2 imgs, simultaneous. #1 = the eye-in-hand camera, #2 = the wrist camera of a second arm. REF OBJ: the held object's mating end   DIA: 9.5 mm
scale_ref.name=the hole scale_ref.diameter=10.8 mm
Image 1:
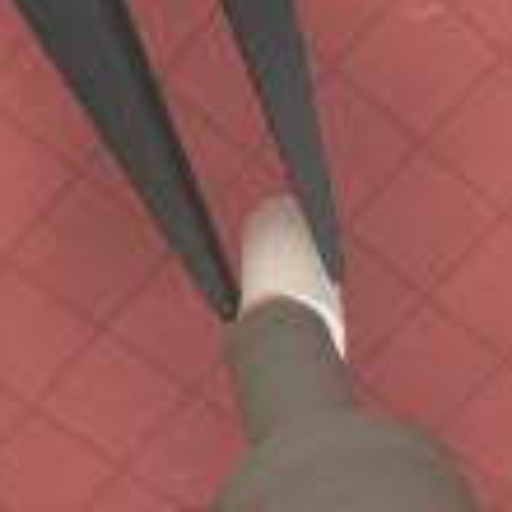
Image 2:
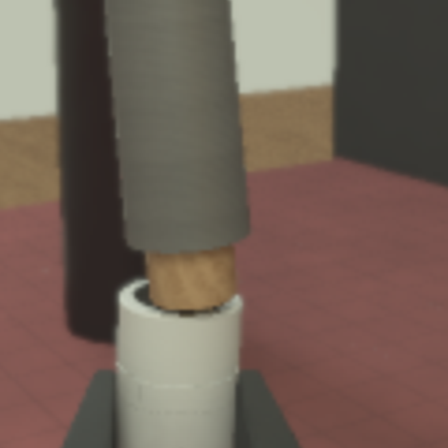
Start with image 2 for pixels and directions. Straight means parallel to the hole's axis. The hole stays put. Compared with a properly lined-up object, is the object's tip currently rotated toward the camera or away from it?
The tip is rotated 2.4° toward the camera.
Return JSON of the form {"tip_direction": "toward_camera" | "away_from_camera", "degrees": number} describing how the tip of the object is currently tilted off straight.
{"tip_direction": "toward_camera", "degrees": 2.4}
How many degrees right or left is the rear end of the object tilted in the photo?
7.3° left.
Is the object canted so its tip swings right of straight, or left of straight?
Right
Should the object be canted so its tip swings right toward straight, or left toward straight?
Left
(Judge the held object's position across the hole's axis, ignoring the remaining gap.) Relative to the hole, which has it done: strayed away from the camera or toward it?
toward
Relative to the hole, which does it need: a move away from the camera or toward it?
away
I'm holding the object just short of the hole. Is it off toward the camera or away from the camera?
It's off toward the camera.
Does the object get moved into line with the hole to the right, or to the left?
left
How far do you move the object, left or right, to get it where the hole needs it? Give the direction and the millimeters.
1.4 mm left
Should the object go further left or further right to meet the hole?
left
